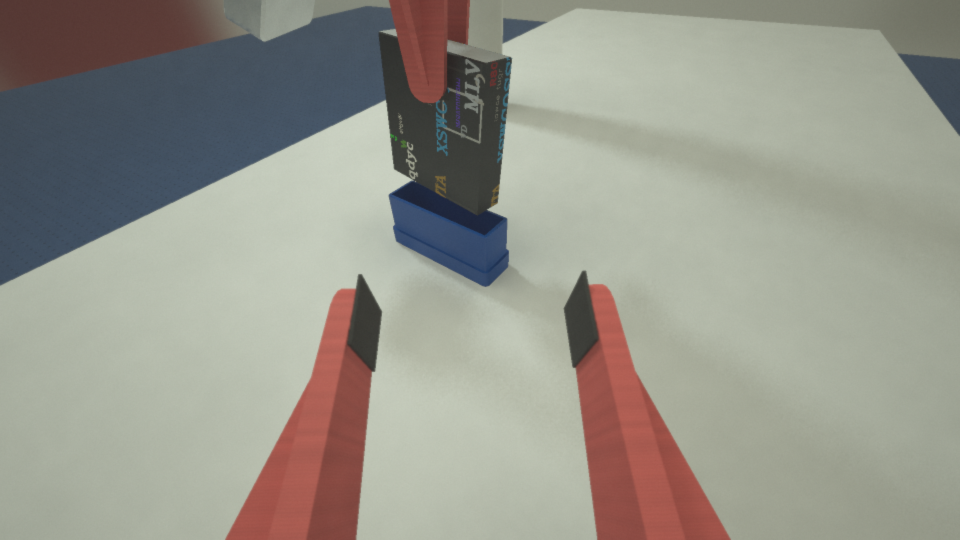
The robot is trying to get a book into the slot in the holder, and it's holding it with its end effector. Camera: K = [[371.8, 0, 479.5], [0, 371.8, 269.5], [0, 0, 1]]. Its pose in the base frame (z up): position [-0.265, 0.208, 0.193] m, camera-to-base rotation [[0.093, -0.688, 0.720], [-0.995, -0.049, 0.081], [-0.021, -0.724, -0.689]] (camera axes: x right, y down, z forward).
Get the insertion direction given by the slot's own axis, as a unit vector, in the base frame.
[0.00, 0.00, -1.00]
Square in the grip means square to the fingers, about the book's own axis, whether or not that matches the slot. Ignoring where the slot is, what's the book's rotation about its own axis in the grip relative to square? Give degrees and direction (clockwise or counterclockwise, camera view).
27° clockwise
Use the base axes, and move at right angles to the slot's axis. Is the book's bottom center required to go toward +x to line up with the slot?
no
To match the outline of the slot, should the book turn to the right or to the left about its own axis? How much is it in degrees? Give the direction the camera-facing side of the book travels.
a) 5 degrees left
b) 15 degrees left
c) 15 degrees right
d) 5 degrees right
d
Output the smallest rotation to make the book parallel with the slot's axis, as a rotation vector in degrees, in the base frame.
[-4, -1, 0]
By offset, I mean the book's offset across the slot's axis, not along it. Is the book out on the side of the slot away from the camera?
Yes
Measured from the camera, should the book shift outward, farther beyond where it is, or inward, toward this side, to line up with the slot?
Inward
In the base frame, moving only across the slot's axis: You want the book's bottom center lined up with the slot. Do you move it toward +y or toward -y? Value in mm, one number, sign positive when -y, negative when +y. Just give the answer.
2.5
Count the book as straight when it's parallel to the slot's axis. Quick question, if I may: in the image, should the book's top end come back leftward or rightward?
It should come back 4° leftward.
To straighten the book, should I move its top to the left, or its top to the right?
Top to the left
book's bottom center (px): [443, 186]
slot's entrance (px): [445, 205]
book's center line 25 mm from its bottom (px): [442, 153]
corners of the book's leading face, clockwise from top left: [394, 169], [414, 161], [496, 204], [477, 215]
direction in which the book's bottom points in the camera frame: [-0.05, 0.73, 0.68]
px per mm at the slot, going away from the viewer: 0.8
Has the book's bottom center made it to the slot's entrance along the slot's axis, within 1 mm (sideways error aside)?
no
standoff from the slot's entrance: 8.9 mm
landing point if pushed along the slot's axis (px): [444, 196]
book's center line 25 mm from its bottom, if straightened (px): [439, 153]
